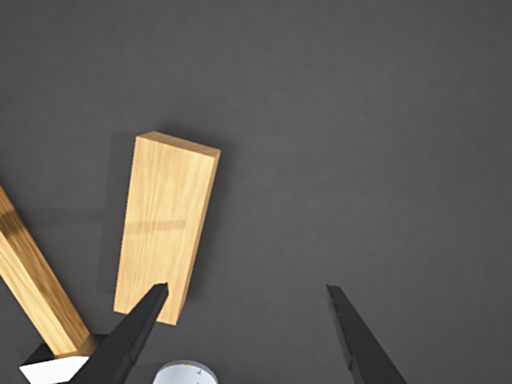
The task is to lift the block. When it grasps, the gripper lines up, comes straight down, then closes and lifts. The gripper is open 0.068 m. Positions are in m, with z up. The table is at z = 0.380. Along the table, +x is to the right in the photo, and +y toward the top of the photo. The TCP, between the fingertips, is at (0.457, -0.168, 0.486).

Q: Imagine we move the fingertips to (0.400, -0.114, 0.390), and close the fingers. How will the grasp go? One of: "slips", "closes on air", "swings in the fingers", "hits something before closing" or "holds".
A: slips

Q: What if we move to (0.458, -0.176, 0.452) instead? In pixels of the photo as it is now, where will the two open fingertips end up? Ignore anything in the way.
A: (191, 260) and (312, 261)

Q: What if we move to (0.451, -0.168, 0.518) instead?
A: (115, 354) and (327, 359)

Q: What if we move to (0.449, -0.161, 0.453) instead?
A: (171, 237) and (297, 238)

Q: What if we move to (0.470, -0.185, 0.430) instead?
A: (219, 253) and (324, 254)
